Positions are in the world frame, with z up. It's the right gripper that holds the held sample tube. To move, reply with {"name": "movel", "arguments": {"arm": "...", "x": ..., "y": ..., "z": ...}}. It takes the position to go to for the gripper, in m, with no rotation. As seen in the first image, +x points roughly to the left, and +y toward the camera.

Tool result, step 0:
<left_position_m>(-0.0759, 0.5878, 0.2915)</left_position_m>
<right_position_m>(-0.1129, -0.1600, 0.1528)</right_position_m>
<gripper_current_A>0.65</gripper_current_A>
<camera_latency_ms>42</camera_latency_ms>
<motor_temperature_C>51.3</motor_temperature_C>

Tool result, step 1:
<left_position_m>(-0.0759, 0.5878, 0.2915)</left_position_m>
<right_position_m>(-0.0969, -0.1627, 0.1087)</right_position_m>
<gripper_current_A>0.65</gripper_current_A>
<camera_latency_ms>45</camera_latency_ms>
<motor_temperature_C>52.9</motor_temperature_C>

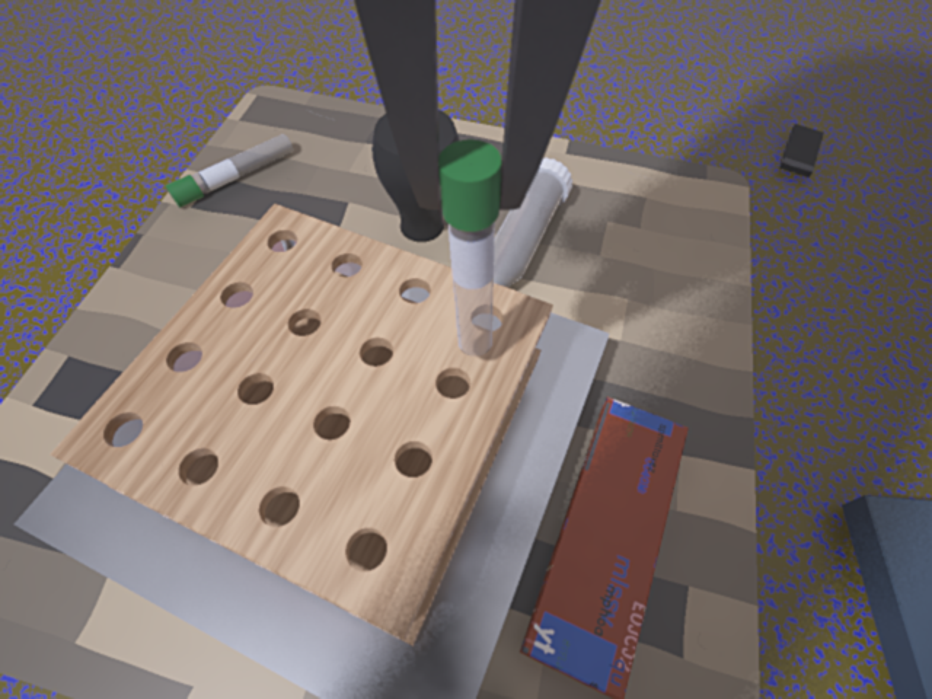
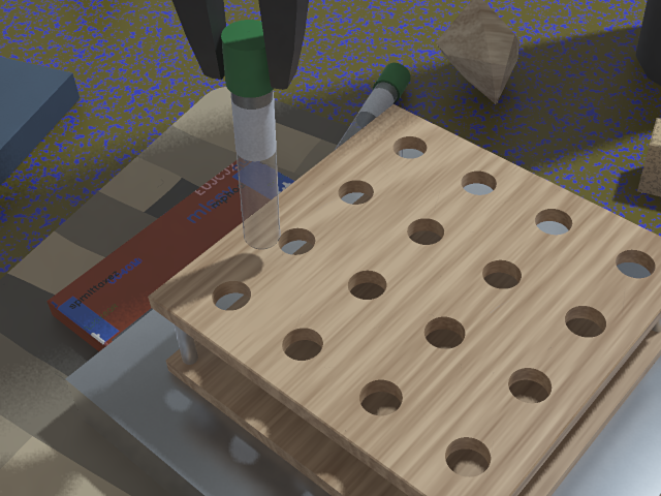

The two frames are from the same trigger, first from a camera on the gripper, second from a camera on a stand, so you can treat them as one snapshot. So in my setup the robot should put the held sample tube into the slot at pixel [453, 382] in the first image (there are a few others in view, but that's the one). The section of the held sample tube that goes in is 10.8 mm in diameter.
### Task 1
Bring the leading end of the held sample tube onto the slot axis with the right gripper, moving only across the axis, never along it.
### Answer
{"name": "movel", "arguments": {"arm": "right", "x": -0.0888, "y": -0.1542, "z": 0.1087}}
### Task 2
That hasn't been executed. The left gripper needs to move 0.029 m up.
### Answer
{"name": "movel", "arguments": {"arm": "left", "x": -0.0759, "y": 0.5878, "z": 0.3205}}
